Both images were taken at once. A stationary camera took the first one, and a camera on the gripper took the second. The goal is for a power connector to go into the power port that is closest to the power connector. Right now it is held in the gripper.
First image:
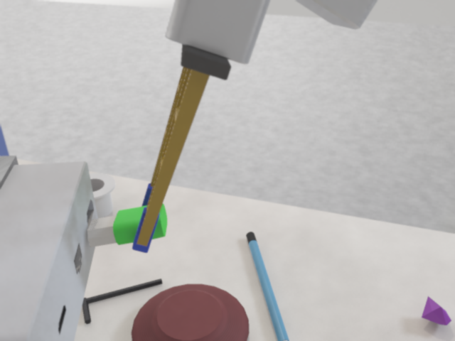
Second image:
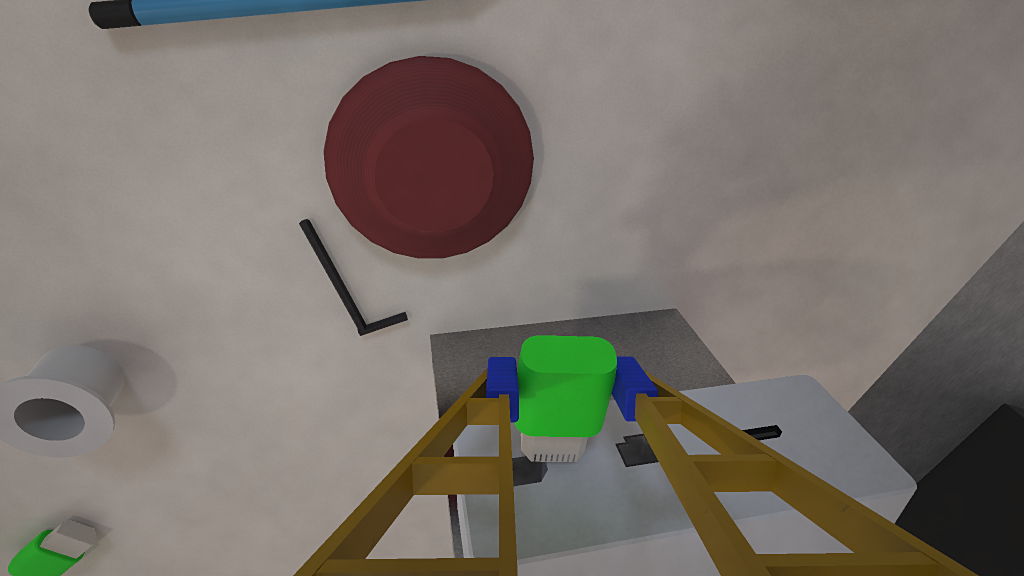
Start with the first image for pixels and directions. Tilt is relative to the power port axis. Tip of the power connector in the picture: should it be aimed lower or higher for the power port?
higher
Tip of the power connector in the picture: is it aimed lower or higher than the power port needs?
lower
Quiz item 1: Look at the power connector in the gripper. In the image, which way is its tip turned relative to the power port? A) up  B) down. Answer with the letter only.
B
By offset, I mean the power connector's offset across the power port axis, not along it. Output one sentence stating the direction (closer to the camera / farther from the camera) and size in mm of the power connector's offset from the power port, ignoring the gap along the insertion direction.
The power connector is 7.3 mm closer to the camera.
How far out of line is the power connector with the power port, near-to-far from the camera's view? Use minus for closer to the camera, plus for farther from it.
-7.3 mm
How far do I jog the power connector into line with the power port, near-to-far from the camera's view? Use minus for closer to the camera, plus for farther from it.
+7.3 mm
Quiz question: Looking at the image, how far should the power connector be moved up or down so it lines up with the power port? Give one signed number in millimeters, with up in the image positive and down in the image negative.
+10.6 mm
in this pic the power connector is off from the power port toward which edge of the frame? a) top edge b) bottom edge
b
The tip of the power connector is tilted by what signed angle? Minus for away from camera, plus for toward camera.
-5°
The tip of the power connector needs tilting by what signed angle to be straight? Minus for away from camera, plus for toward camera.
+5°
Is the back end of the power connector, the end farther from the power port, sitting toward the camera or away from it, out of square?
Toward the camera
